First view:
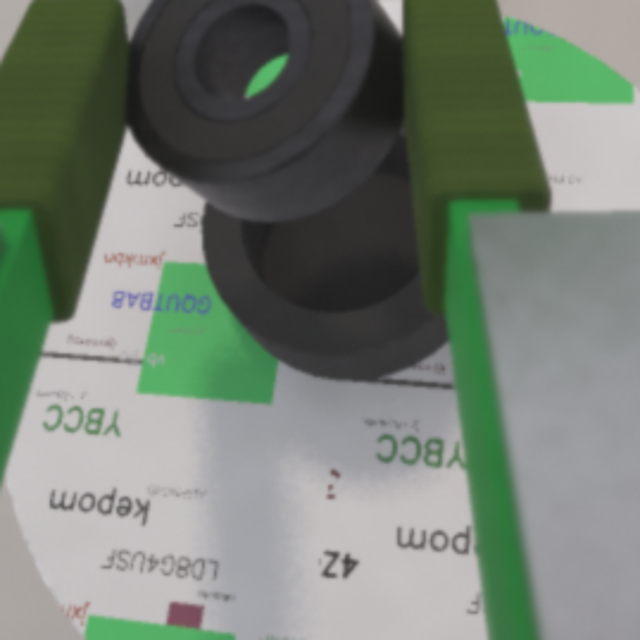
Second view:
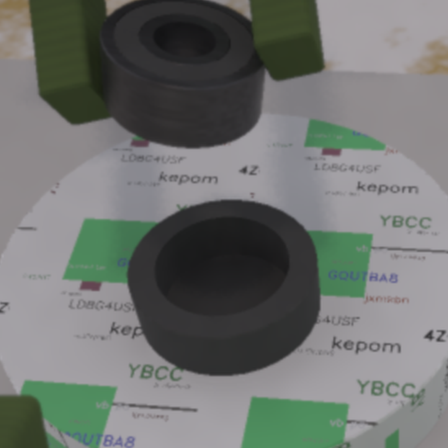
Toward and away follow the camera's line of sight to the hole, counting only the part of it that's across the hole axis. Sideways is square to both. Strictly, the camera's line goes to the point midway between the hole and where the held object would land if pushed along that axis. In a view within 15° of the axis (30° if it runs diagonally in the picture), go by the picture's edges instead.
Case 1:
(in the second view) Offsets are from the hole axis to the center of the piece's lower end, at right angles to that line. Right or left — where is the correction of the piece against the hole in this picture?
Right
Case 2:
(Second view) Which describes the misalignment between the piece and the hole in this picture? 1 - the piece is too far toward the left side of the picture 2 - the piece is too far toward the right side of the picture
1
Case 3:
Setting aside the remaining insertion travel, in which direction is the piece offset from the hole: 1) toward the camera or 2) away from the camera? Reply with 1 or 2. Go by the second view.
2
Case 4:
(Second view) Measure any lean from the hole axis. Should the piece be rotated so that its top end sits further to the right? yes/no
no
